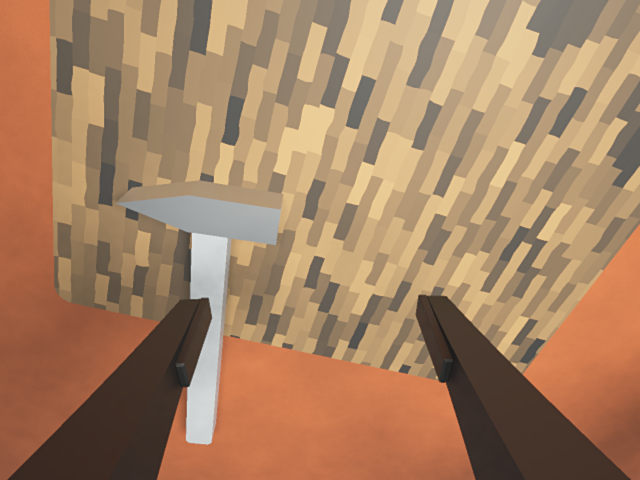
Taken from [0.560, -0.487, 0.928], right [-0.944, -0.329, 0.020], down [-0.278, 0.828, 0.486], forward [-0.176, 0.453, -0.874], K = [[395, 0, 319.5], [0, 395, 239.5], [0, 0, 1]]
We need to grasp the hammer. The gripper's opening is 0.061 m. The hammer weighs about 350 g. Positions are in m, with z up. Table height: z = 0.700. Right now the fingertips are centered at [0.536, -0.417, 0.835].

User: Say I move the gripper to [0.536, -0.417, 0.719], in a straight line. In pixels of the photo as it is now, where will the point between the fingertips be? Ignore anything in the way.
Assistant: [312, 173]

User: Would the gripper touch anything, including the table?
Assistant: No.

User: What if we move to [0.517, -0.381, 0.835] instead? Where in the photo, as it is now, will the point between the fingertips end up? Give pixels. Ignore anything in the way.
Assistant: [331, 397]

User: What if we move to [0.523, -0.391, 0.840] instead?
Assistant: [323, 386]

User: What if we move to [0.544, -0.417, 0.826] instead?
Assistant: [289, 281]

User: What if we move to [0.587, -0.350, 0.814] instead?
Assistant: [136, 367]

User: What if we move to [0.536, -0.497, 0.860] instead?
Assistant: [489, 8]

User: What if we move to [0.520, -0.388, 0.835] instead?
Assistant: [331, 383]

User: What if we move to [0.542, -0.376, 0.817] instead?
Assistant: [262, 354]

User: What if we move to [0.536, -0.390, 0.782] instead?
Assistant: [293, 276]
